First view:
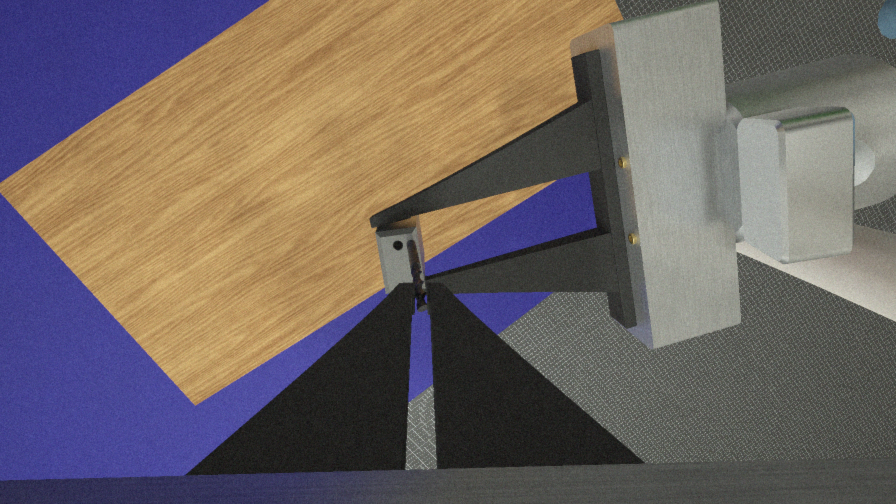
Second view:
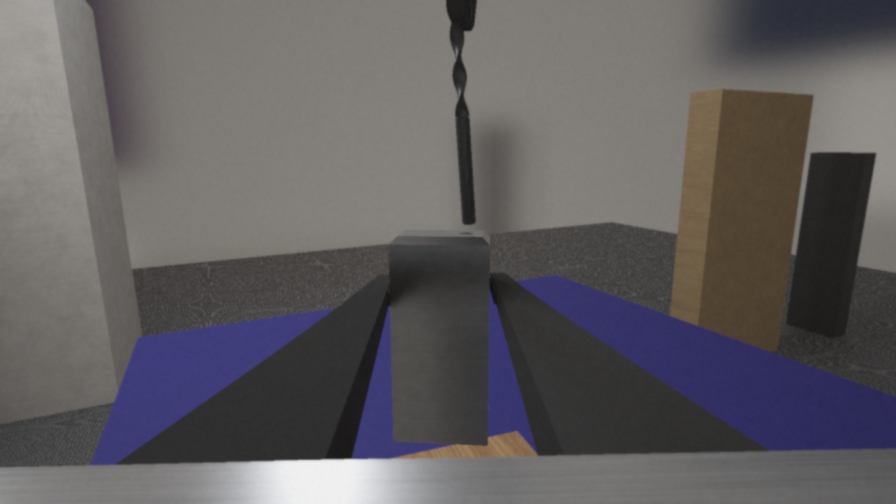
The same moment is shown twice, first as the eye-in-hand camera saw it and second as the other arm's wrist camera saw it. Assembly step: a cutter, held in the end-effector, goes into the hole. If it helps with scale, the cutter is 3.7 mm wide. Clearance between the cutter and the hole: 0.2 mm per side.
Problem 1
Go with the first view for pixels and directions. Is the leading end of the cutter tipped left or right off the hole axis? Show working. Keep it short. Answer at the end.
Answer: Leading end at [411, 243]
50 mm back along its center line: [420, 292]
If it were straight, that would be at [407, 284]
The difference has a component of 12.4 px right
At about 3.28 px/mm, that's 12.4 / 3.28 = 3.8 mm
Its tail end leans asin(3.8 / 50) = 4° that way, so its leading end points left
Final answer: Left

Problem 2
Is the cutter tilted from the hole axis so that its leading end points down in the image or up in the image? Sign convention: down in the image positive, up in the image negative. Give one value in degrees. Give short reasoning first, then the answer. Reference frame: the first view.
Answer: Leading end at [411, 243]
50 mm back along its center line: [420, 292]
If it were straight, that would be at [407, 284]
The difference has a component of 8.6 px down in the image
At about 3.1 px/mm, that's 8.6 / 3.1 = 2.8 mm
Its tail end leans asin(2.8 / 50) = 3° that way, so its leading end points up in the image
Final answer: -3

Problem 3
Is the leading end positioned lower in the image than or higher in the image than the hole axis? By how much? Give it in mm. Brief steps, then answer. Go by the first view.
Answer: Leading end at [411, 243], hole at [397, 245]
Gap along the axis ≈ 3.3 mm
Pushed straight in, it lands at [411, 241]
Its miss has a component of 3.5 px up in the image
Scale that way ≈ 2.36 px/mm
Offset = 3.5 / 2.36 = 1.5 mm
Final answer: Higher, 1.5 mm
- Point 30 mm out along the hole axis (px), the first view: [394, 266]
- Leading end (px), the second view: [469, 223]
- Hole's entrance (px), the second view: [467, 233]
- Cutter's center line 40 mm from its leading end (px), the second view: [459, 66]
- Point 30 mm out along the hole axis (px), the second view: [467, 123]
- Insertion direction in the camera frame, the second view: [0.00, 0.98, 0.17]
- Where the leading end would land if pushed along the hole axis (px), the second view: [469, 236]

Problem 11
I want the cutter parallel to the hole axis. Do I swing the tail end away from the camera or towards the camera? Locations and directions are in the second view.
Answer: Away

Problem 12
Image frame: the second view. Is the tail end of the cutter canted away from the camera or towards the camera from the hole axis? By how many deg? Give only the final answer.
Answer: Towards, 4°
